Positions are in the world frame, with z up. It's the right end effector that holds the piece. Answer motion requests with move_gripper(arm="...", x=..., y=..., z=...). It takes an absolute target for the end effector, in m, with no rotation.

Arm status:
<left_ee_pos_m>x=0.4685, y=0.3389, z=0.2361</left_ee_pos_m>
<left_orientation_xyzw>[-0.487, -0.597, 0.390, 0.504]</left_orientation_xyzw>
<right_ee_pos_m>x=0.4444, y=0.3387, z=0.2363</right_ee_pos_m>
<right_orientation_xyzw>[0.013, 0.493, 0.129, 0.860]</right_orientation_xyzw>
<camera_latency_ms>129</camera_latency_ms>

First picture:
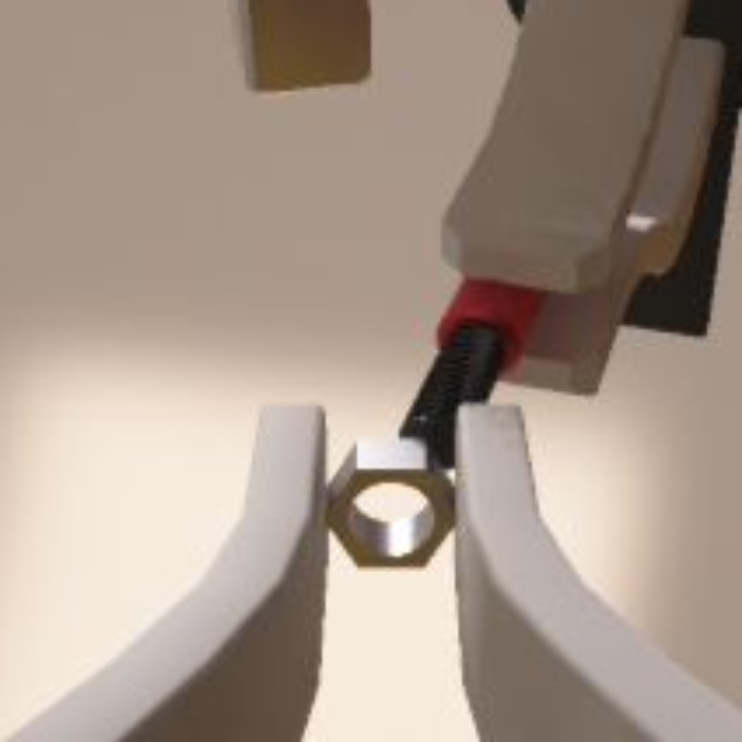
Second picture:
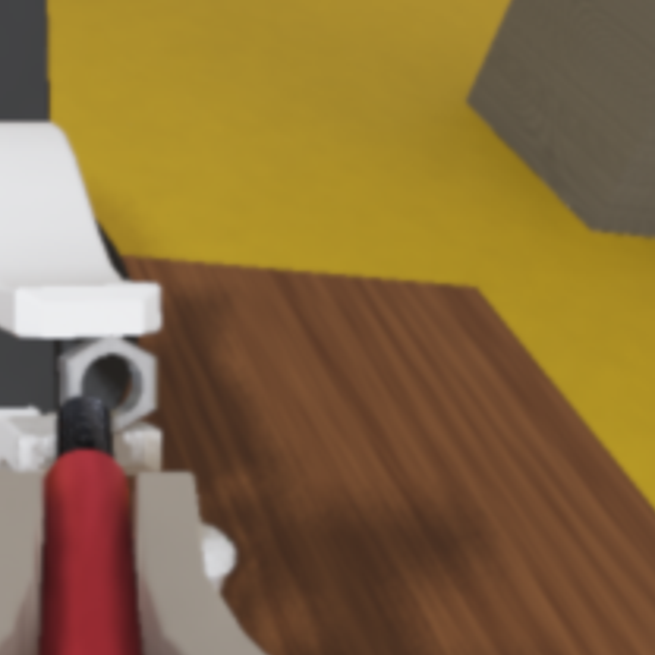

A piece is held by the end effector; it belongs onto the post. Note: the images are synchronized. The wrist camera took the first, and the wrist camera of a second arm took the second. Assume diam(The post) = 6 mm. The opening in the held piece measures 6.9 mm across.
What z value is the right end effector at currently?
0.2363
